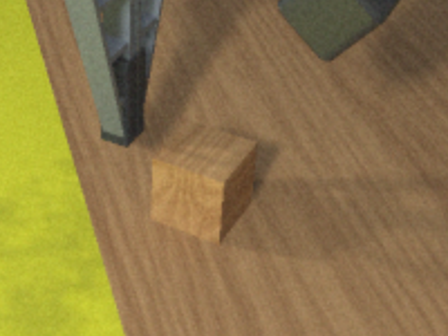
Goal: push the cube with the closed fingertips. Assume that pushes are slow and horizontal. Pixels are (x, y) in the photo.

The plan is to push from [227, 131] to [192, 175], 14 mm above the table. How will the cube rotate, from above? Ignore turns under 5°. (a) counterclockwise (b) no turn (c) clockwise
a
